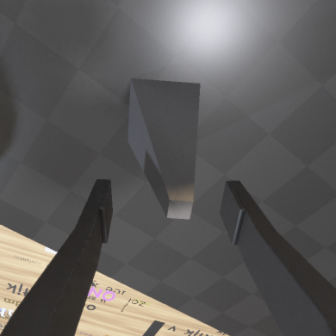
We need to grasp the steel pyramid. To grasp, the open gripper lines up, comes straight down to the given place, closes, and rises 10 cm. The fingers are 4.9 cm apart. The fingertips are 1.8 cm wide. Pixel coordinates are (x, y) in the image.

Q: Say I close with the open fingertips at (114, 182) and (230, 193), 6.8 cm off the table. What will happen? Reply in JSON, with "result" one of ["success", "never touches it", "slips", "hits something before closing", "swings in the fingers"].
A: {"result": "success"}
